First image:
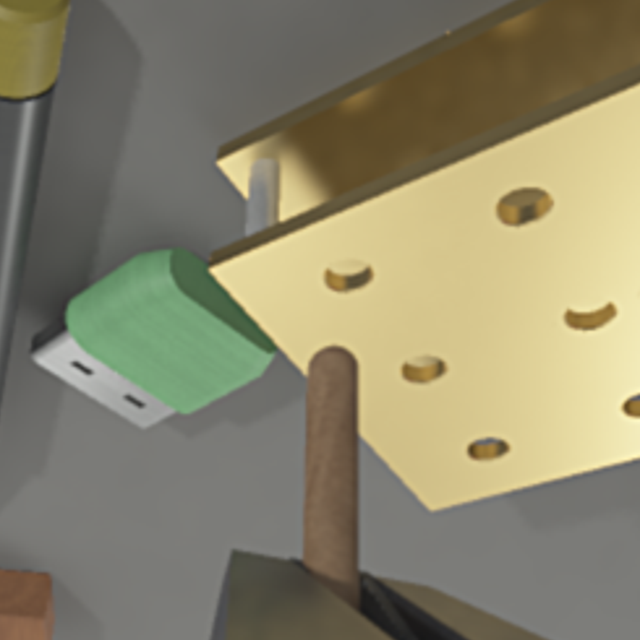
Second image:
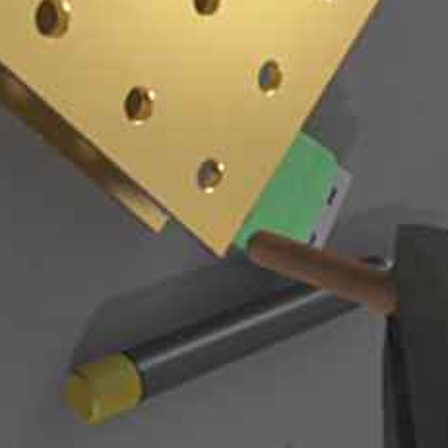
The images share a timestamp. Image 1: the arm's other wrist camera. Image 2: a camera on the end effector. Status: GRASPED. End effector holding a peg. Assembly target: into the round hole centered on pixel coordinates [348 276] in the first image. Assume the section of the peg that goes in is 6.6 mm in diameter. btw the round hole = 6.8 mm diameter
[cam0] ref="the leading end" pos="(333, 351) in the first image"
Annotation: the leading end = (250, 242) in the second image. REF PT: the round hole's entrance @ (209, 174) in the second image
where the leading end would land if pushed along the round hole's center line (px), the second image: (168, 212)
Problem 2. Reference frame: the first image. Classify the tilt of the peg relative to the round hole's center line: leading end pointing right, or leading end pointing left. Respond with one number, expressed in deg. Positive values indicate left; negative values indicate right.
0
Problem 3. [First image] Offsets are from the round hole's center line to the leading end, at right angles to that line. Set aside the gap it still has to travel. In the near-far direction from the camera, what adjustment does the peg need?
Move it farther from the camera.
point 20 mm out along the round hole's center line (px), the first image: (347, 384)
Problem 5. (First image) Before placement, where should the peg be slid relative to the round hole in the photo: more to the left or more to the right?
It should be slid more to the right.
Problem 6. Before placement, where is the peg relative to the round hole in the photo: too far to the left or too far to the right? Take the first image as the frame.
It's too far to the left.
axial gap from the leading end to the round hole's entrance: 24 mm
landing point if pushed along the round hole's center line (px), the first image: (334, 213)
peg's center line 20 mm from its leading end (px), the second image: (331, 272)
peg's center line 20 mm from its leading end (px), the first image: (331, 479)
